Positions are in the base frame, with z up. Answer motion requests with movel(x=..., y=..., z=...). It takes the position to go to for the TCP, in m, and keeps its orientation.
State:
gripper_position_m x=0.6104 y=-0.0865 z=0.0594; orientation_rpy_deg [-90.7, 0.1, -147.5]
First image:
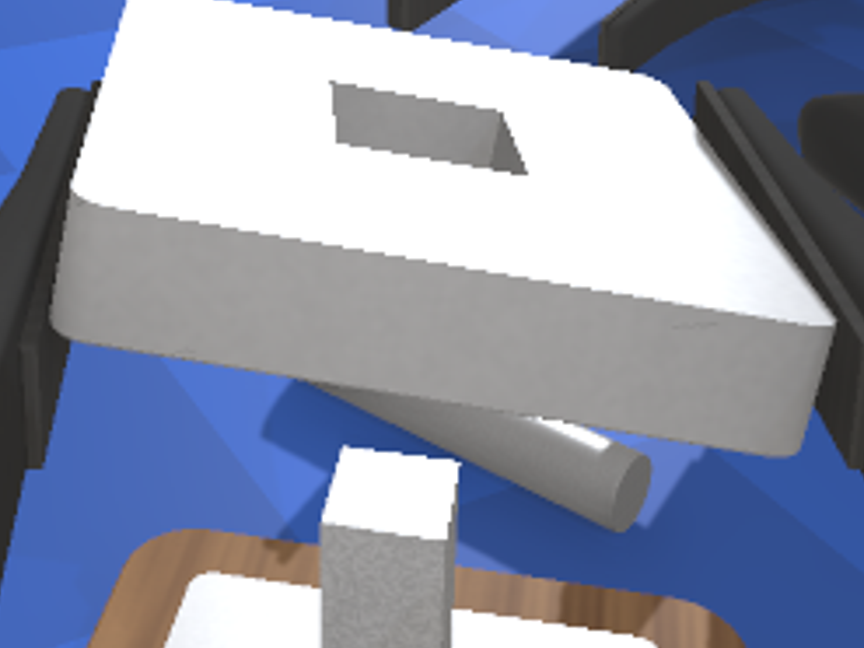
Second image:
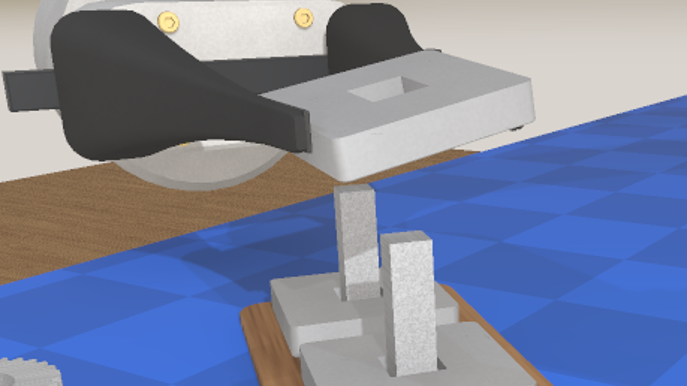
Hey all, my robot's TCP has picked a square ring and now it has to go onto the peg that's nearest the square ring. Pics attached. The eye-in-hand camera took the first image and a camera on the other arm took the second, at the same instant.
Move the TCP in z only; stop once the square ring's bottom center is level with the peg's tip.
movel(x=0.6104, y=-0.0865, z=0.0391)
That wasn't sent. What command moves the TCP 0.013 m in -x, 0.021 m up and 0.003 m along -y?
movel(x=0.5974, y=-0.0895, z=0.0804)
